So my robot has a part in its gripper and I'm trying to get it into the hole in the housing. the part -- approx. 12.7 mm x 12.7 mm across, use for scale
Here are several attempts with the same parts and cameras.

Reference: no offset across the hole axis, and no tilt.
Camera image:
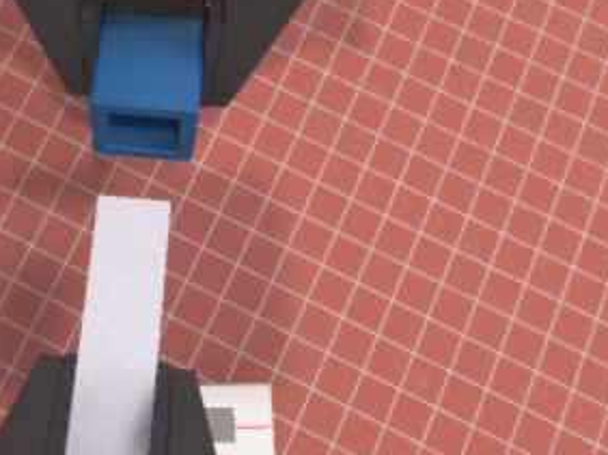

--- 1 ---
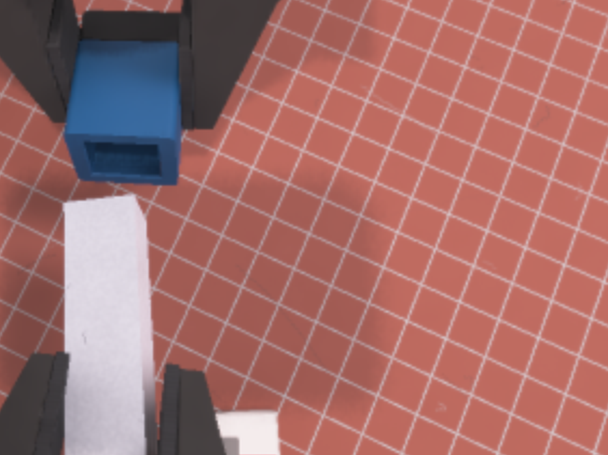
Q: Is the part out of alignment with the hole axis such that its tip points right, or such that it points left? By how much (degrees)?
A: 8° left
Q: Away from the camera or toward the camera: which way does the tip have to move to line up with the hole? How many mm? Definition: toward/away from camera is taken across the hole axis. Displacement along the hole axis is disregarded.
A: 1 mm toward
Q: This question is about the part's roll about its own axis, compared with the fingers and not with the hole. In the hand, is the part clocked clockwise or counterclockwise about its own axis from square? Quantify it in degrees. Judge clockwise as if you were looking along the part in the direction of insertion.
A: 11° counterclockwise
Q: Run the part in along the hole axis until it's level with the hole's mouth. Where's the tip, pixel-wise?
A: (112,162)

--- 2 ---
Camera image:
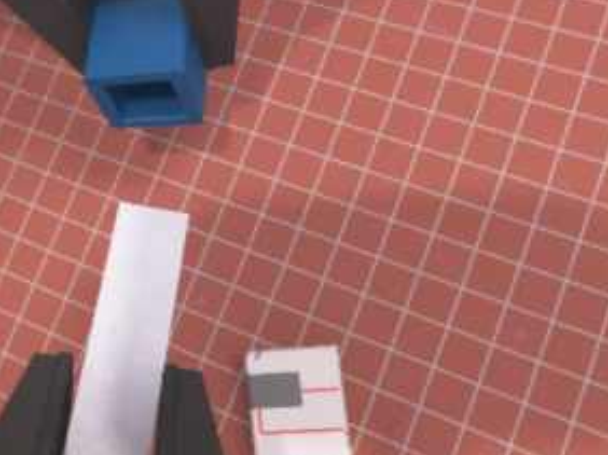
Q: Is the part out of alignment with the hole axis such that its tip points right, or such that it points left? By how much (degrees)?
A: 5° right
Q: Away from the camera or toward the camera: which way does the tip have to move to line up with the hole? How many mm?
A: 3 mm toward
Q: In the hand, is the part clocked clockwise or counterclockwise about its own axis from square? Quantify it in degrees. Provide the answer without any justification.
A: 0°
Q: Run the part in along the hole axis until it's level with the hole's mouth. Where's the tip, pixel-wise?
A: (163,110)

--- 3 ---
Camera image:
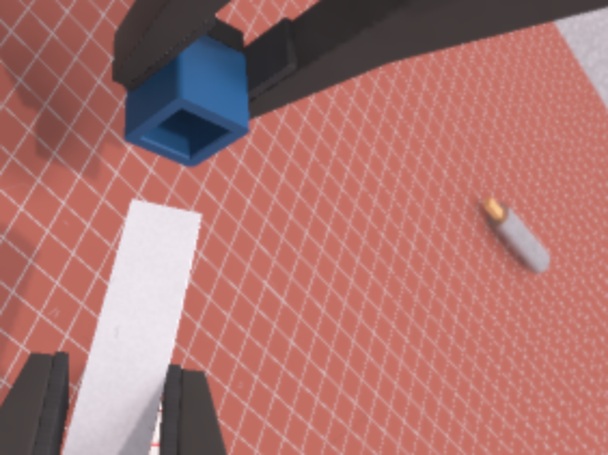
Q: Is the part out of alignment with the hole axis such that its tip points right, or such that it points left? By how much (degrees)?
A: 12° right
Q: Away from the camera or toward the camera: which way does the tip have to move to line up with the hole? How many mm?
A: 12 mm away
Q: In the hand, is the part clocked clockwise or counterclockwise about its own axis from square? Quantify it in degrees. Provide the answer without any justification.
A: 0°
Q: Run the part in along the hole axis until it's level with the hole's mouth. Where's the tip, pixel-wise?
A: (165,102)

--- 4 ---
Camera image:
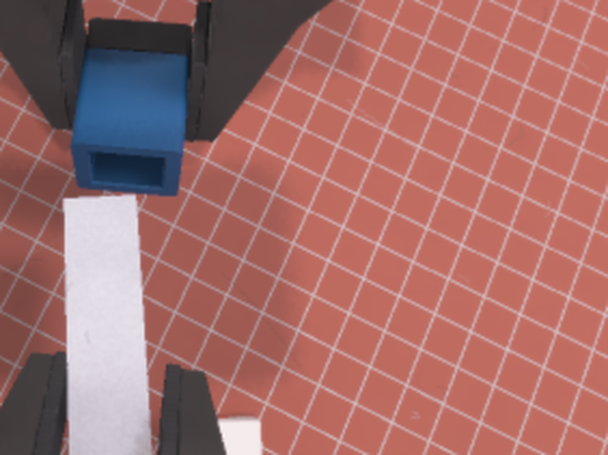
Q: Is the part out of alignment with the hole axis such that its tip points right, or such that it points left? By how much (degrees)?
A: 9° left
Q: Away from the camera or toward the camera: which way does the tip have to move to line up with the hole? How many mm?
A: 0 mm
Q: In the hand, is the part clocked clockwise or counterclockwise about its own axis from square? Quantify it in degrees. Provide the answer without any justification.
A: 0°
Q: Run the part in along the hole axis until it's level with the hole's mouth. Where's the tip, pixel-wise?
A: (106,168)

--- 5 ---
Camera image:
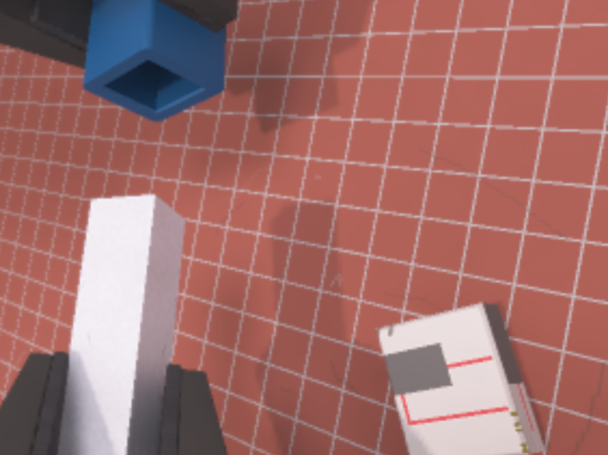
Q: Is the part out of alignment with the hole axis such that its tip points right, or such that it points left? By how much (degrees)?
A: 2° right
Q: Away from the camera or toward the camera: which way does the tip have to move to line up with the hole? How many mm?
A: 2 mm toward
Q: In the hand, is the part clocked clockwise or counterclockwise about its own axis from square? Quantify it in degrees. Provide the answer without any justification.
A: 27° counterclockwise
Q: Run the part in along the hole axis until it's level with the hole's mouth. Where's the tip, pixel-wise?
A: (148,92)

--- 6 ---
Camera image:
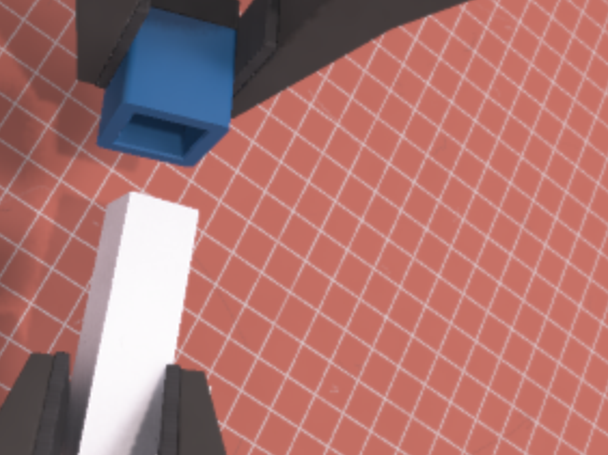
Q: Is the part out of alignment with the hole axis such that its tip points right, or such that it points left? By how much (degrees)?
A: 4° right
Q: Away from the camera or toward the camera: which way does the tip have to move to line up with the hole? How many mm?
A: 0 mm
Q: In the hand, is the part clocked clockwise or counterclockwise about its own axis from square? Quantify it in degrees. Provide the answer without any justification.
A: 22° clockwise
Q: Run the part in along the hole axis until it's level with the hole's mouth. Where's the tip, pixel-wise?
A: (159,138)

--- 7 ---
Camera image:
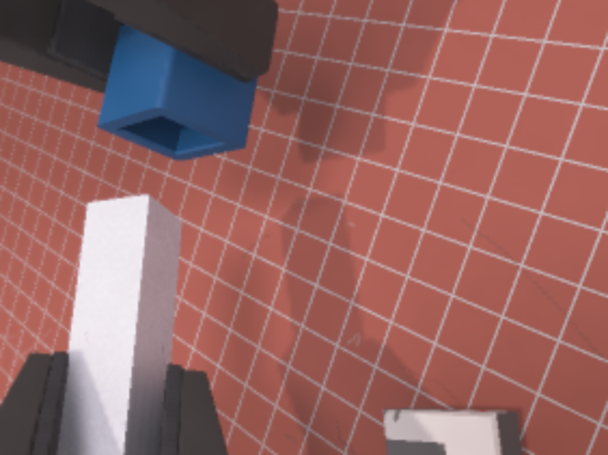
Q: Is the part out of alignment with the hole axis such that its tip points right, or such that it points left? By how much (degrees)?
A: 6° left
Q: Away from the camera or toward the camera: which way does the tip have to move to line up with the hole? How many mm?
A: 6 mm toward
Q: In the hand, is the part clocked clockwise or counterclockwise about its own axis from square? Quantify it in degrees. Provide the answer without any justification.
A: 30° counterclockwise
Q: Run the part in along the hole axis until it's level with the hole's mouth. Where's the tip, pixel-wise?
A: (150,143)
